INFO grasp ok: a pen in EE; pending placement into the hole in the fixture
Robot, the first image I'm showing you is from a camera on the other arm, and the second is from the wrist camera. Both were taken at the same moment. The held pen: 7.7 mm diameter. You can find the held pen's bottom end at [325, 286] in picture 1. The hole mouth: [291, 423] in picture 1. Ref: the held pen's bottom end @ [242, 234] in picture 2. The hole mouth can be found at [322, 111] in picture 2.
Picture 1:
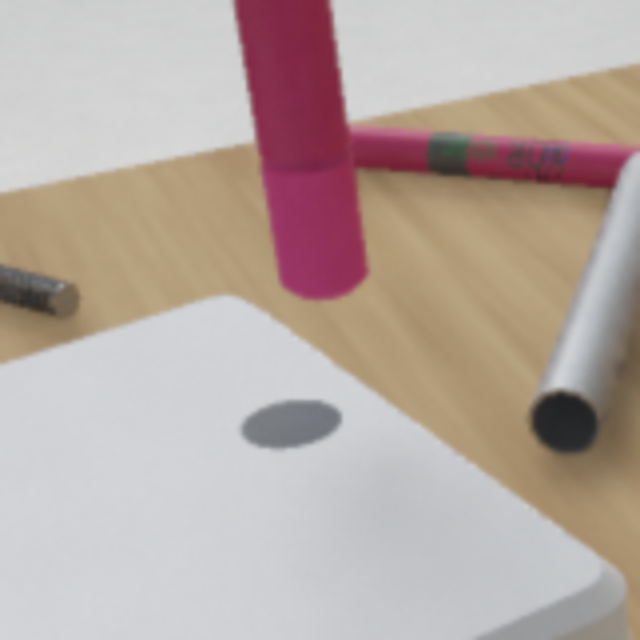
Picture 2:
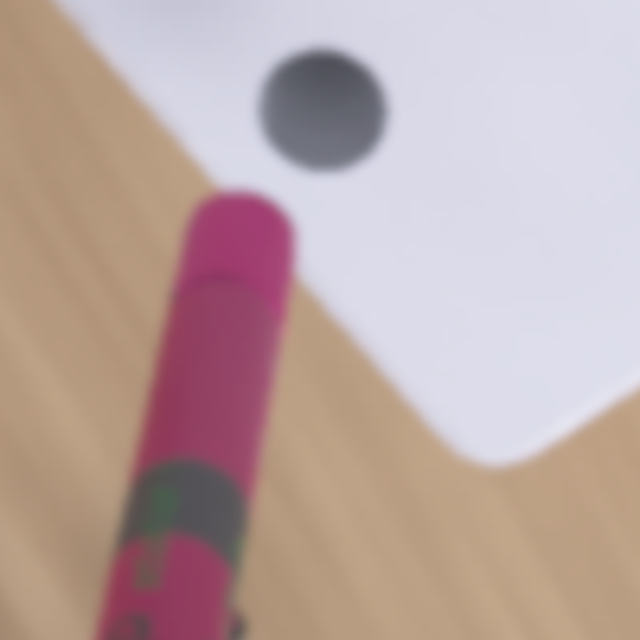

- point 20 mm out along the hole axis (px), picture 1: [255, 212]
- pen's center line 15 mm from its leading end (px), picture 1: [300, 119]
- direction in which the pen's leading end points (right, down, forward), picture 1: [0.05, 0.84, 0.53]
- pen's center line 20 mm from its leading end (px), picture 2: [209, 397]
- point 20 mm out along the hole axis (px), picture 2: [295, 263]
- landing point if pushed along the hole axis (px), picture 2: [260, 145]
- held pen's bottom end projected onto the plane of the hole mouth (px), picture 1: [344, 408]

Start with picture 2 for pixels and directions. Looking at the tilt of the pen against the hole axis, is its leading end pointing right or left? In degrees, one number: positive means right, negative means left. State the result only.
0

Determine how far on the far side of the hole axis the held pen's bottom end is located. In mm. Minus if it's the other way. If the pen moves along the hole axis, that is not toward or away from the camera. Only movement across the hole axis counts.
3.3

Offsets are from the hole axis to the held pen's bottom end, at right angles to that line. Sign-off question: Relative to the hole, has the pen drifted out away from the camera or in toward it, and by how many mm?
Out away from the camera, 3.3 mm

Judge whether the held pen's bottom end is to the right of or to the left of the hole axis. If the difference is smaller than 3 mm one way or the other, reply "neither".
left

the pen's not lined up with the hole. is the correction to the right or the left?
to the right
